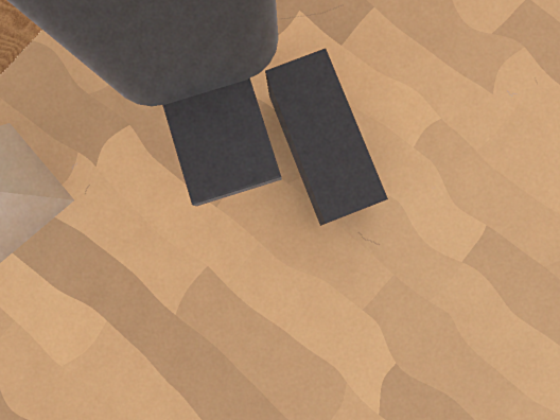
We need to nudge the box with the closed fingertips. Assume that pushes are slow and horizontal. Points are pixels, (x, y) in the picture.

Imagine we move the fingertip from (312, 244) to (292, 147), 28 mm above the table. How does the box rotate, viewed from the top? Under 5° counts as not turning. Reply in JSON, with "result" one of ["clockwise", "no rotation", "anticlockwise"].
{"result": "no rotation"}
